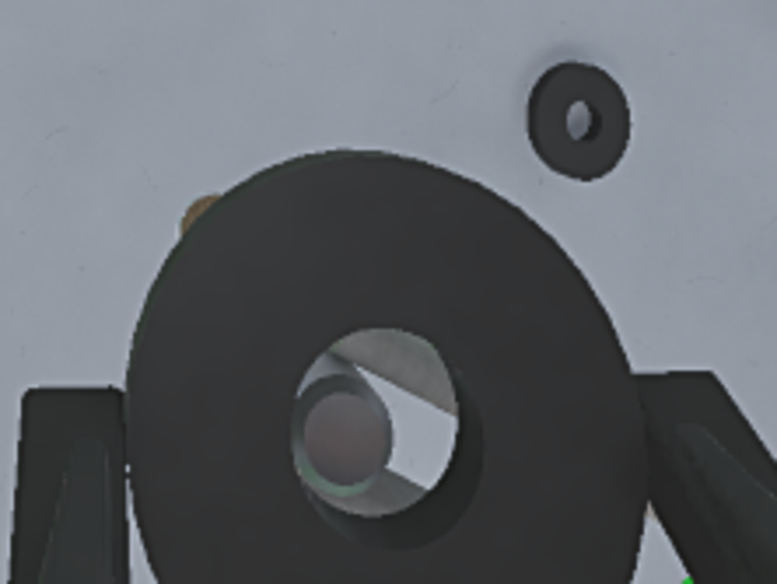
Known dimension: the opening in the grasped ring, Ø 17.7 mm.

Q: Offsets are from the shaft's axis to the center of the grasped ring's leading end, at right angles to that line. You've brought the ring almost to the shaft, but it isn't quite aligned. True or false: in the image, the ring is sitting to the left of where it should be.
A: False
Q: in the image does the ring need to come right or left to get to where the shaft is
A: left
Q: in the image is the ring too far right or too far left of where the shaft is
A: too far right
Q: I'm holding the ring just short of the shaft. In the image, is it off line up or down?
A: up
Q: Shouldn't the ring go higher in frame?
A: No
